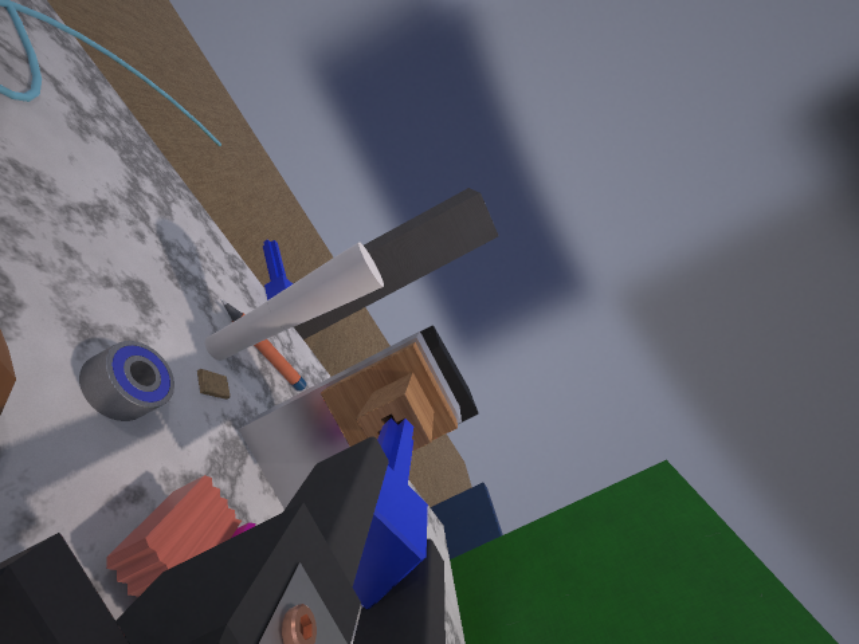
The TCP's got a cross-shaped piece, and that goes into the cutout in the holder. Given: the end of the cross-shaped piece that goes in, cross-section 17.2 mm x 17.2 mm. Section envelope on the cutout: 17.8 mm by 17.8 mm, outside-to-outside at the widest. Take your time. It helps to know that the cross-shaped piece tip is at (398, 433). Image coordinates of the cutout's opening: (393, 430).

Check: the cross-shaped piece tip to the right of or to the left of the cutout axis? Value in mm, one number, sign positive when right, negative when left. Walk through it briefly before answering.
Tip at (398, 433), cutout at (393, 430)
Gap along the axis ≈ 3.2 mm
Pushed straight in, it lands at (398, 431)
Its miss has a component of 5.1 px right
Scale that way ≈ 1.85 px/mm
Offset = 5.1 / 1.85 = 2.8 mm
So: 2.8
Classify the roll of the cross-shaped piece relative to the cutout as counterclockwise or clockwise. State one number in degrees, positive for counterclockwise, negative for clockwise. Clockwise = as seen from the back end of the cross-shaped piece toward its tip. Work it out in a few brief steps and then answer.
Across its tip, its midline runs from (386, 422) to (409, 444)
Matched to the cutout, that would run from (390, 419) to (405, 447)
So it's rolled about 17° counterclockwise
So: 17
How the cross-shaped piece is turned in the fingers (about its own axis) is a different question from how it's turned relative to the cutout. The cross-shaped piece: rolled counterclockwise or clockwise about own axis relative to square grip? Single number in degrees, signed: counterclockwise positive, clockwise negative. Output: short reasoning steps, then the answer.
Across its tip, its midline runs from (386, 422) to (409, 444)
Square in the fingers, that would run from (390, 419) to (405, 447)
So it's rolled about 17° counterclockwise
So: 17
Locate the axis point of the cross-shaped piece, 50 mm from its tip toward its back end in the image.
(386, 479)
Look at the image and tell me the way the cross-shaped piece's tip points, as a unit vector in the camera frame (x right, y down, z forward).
[0.01, -0.09, 1.00]
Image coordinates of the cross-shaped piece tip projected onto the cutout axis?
(392, 432)
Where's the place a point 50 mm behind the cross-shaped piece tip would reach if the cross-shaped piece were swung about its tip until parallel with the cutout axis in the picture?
(383, 480)
